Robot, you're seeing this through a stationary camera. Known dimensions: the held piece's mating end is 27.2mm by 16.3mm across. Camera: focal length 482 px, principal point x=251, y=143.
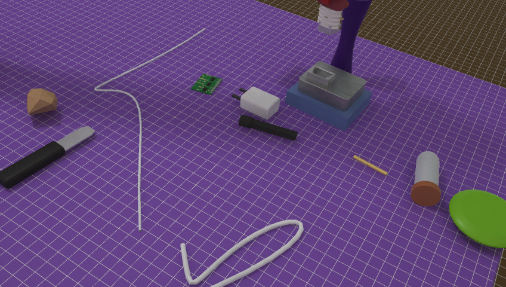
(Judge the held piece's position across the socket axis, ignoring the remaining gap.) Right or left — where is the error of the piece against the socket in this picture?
Left
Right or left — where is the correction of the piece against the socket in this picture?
Right
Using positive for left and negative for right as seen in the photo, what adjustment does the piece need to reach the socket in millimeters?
-4.5 mm
